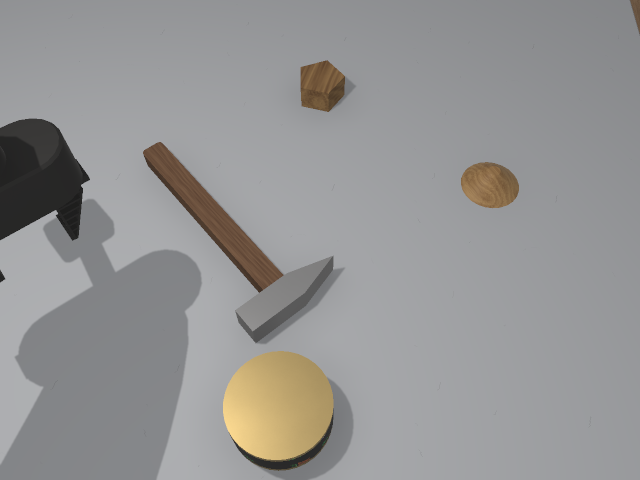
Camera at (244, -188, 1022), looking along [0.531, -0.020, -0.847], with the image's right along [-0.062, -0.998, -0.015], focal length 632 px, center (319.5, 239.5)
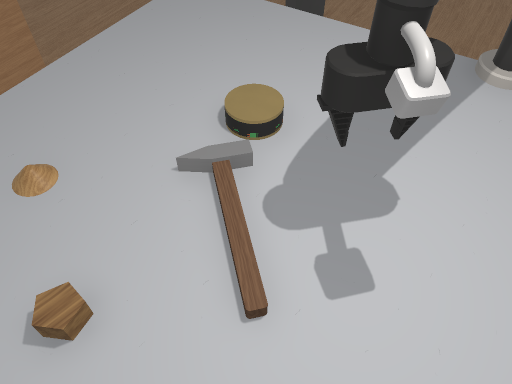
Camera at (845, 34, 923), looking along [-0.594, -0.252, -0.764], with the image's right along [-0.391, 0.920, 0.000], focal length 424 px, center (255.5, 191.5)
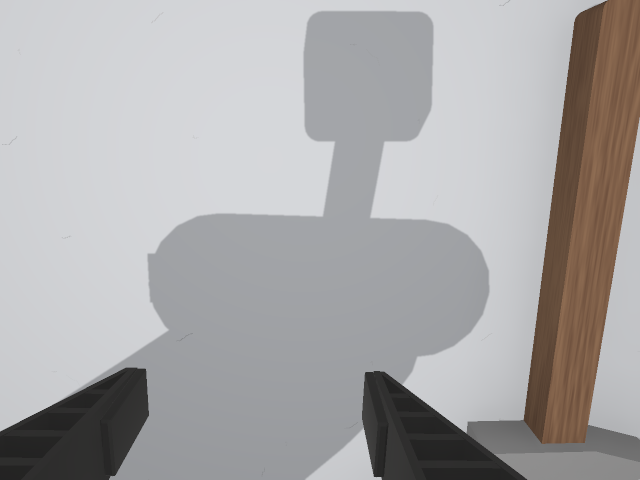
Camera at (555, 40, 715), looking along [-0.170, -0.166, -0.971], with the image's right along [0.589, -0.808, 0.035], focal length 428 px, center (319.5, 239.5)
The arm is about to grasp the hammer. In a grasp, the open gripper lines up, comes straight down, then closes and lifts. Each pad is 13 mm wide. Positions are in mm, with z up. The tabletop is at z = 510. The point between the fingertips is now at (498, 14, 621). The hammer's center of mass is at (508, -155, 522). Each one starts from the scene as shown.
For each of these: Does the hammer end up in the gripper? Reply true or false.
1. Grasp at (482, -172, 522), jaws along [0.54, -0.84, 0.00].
false
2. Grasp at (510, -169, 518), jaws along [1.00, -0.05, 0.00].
false
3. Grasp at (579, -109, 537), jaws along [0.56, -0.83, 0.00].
false
